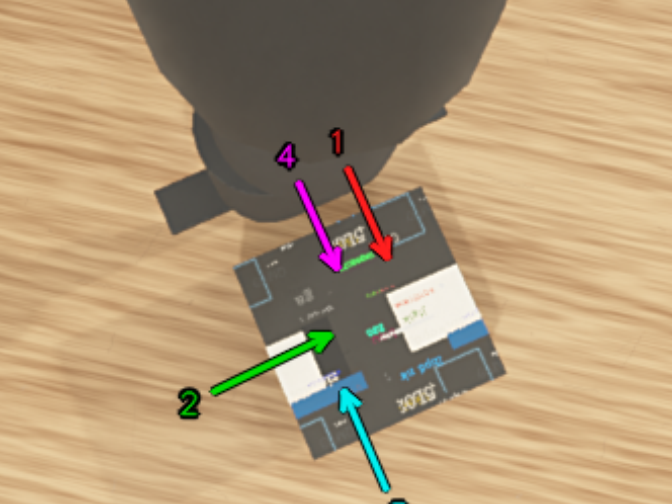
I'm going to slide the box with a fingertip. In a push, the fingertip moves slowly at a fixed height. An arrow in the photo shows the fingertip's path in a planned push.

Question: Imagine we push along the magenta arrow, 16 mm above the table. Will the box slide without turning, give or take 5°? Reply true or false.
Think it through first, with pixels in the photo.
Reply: The push goes from (298, 183) to (336, 267).
In the photo, it goes mostly down.
The center of mass is at (363, 320).
The push's line passes through the center of mass.
Pushing down, through the center of mass, slides it with almost no turn.
Answer: true
